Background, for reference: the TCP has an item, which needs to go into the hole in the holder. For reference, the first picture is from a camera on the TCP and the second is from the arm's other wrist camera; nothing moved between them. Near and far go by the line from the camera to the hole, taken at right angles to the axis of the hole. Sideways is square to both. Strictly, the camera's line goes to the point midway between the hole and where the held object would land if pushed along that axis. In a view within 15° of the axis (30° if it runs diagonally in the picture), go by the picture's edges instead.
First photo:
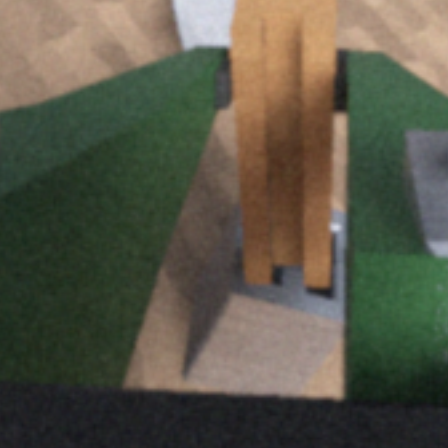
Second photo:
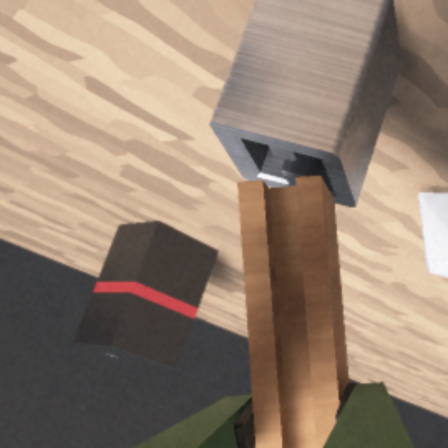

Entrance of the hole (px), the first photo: [298, 251]
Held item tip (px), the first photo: [290, 252]
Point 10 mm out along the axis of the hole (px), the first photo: [314, 224]
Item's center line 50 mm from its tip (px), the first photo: [286, 42]
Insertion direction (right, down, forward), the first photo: [-0.33, 0.69, 0.64]
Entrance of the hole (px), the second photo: [287, 168]
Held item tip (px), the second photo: [288, 191]
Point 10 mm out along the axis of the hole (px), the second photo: [273, 210]
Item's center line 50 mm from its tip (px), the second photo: [307, 437]
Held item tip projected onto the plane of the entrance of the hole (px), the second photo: [299, 159]
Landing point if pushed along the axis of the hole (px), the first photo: [278, 272]
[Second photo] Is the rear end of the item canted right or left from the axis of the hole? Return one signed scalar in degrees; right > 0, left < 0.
21
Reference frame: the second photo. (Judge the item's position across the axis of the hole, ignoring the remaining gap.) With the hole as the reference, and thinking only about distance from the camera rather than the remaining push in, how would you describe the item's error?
Closer to the camera than the target
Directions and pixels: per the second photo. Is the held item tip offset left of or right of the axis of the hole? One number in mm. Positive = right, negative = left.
2
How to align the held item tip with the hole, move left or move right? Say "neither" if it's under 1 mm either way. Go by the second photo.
Left
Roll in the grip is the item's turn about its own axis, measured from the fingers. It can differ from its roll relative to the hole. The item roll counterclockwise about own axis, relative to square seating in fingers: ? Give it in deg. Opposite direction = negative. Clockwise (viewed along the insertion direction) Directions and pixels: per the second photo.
0
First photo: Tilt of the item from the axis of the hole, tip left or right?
Right
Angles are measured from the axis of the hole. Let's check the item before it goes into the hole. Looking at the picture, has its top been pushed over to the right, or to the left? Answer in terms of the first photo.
Left
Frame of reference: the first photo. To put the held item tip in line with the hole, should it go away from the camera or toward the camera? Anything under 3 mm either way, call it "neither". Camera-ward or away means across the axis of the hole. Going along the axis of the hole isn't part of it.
Away
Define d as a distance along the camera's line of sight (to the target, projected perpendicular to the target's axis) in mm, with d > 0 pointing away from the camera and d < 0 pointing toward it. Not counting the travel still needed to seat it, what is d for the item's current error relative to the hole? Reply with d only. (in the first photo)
-7
